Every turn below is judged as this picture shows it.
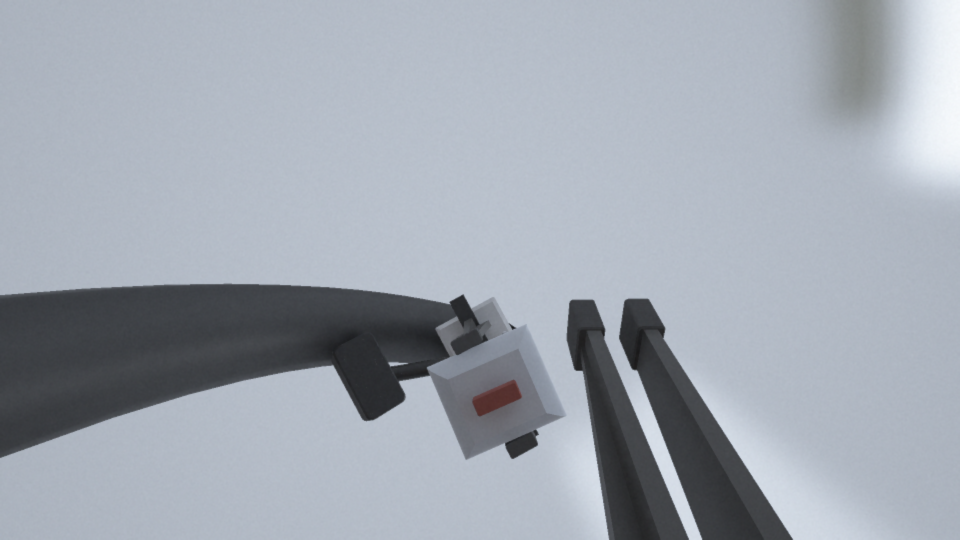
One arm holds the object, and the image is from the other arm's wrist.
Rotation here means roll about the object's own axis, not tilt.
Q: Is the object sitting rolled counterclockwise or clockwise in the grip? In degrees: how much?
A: Clockwise, 5 deg
